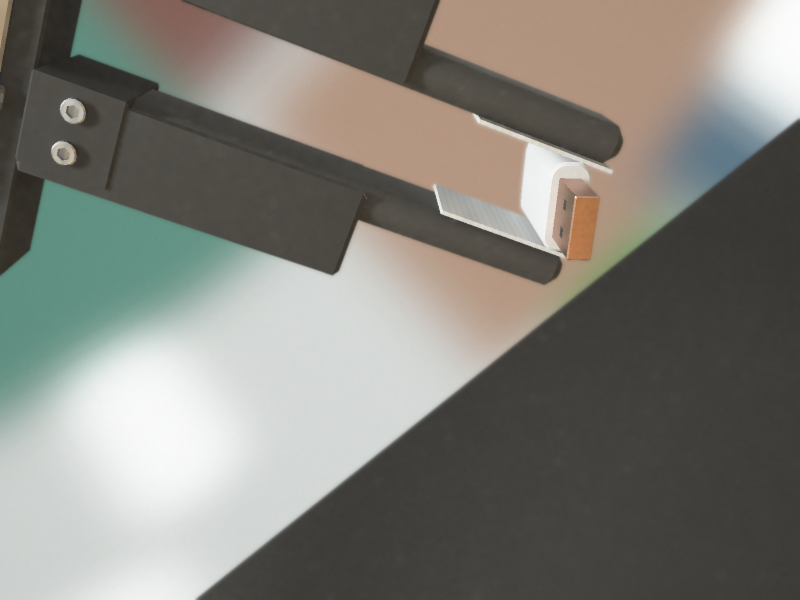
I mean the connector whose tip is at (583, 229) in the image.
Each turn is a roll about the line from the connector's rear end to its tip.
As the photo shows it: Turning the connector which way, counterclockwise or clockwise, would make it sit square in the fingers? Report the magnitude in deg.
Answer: 18 deg clockwise
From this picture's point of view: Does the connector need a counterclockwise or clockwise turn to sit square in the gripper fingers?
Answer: clockwise
